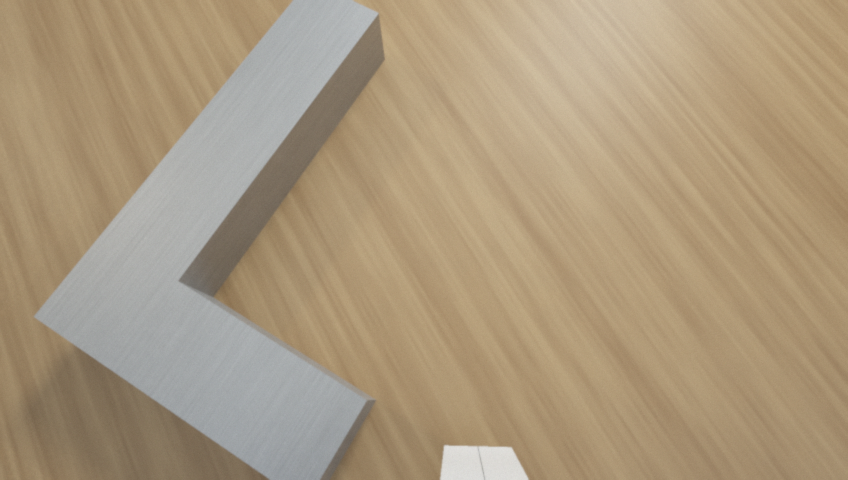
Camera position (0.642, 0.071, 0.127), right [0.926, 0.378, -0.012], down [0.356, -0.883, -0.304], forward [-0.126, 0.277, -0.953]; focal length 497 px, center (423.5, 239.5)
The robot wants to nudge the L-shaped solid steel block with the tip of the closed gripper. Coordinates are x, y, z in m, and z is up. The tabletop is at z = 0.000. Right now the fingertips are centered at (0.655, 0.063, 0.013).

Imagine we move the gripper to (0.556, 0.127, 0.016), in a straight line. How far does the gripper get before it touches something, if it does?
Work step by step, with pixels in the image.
Path of the gripper's tip: (476, 458) to (209, 64)
Height above the table: 0.013 m to 0.016 m
After 0.076 m, a finger hits the L-shaped solid steel block at (261, 170).
Answer: About 0.076 m
